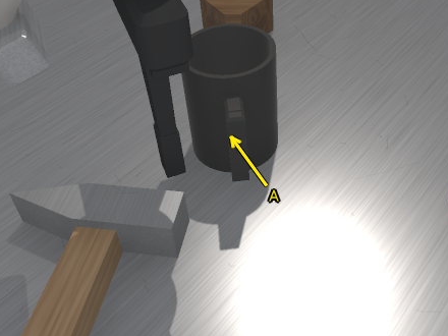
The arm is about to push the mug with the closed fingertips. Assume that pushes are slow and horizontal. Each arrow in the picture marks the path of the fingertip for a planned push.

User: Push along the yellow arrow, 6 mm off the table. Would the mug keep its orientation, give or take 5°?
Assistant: Yes.
